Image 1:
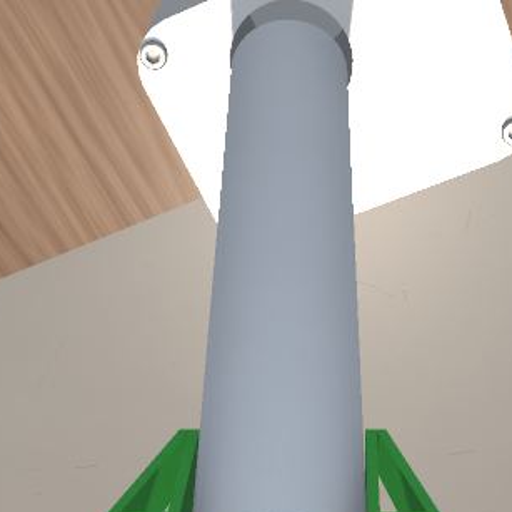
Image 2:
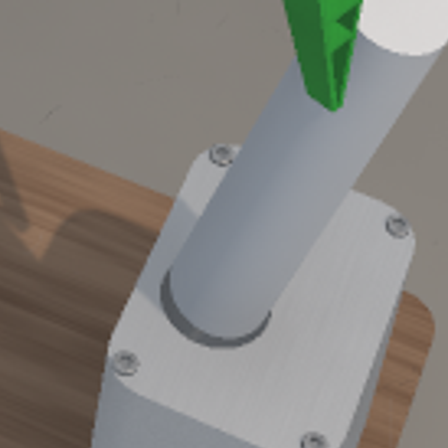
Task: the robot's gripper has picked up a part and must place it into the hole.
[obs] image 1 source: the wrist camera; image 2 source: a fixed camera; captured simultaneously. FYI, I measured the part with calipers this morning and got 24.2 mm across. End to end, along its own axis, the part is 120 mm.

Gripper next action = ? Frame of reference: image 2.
Swing the part's tail end 11° to the left and 5° away from the viewer, pivoting on its tip. Then slide it straight in.
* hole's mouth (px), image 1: (291, 62)
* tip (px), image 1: (289, 73)
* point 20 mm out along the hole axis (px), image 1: (287, 98)
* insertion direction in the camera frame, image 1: [0.00, -0.60, 0.80]
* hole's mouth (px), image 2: (216, 299)
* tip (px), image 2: (219, 288)
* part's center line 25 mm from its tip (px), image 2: (252, 235)
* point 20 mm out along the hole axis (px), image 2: (227, 246)
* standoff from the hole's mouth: 5.0 mm
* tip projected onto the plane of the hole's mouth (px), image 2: (217, 301)
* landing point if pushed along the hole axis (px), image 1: (290, 65)
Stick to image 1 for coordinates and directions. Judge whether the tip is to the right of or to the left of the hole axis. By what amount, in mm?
0.2 mm left
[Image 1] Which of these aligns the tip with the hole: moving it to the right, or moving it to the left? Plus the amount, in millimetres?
0.2 mm right
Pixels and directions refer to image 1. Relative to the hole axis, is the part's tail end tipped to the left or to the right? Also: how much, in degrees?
3° right
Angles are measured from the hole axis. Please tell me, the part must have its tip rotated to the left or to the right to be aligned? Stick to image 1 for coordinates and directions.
To the right.
